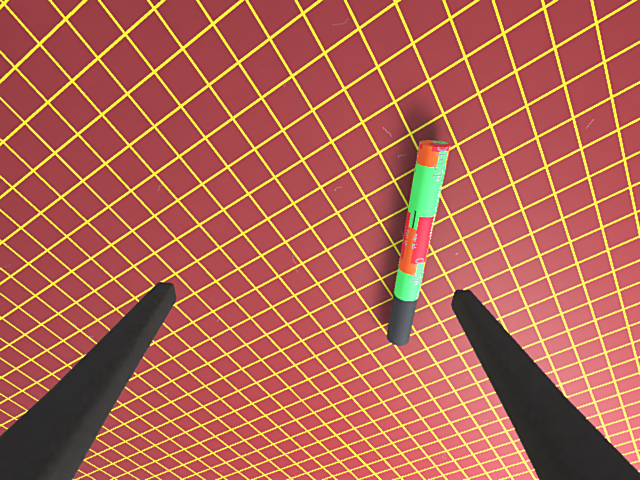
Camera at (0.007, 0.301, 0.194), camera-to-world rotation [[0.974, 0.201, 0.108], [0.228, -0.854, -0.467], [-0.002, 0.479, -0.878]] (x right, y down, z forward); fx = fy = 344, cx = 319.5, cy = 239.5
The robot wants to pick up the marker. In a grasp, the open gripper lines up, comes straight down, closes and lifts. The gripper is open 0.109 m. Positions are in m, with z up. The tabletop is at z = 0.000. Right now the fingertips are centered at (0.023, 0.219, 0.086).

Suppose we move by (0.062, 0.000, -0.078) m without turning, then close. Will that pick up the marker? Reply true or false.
true

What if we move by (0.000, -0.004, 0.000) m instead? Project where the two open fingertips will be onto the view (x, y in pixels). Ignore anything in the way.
(174, 299) and (448, 305)

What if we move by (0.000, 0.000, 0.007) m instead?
(168, 303) and (459, 310)

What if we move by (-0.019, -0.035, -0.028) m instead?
(156, 304) and (372, 309)

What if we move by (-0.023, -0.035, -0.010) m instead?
(130, 329) and (367, 334)

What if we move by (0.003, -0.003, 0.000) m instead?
(182, 298) and (456, 305)

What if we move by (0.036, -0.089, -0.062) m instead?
(259, 348) and (418, 352)

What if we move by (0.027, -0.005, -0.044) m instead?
(258, 257) and (467, 262)
